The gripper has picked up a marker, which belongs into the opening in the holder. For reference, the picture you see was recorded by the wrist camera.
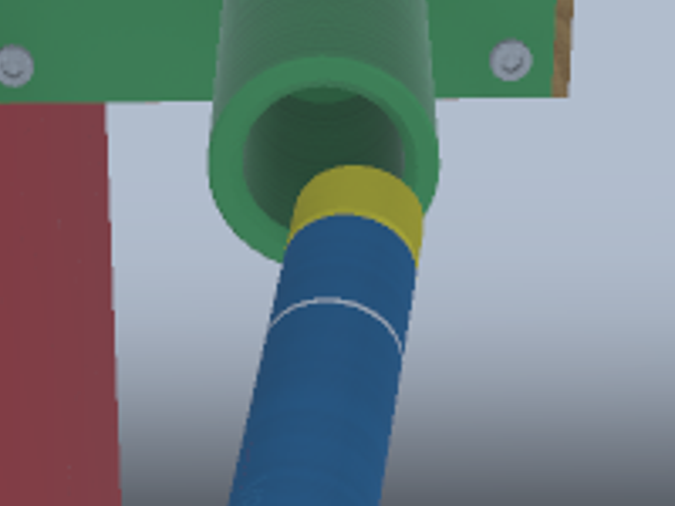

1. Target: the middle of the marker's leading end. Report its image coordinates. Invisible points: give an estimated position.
(360,214)
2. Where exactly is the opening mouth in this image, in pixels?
(323,168)
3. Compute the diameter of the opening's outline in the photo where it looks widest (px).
163 px
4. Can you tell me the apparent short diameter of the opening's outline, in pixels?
149 px
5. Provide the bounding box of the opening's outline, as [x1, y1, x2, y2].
[242, 92, 404, 241]
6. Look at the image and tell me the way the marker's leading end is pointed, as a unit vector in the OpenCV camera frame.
[0.14, -0.70, 0.70]
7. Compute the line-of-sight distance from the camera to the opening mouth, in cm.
24.8 cm
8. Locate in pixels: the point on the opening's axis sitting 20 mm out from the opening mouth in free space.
(322,258)
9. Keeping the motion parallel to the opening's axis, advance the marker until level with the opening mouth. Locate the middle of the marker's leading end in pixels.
(358,152)
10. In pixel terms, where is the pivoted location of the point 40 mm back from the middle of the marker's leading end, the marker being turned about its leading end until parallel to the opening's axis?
(365,428)
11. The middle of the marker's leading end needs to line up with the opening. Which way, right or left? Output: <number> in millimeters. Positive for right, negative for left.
-4
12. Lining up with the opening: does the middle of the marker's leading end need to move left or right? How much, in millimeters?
left, 4 mm
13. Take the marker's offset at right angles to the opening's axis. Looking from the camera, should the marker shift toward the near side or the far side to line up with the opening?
Far side
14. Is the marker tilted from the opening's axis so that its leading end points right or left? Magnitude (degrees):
right, 7 degrees
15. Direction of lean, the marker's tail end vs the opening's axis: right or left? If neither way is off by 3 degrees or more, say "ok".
left
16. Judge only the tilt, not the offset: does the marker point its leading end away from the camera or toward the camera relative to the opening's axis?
toward
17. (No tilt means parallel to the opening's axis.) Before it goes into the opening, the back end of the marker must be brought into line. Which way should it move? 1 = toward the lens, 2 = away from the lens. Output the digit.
1
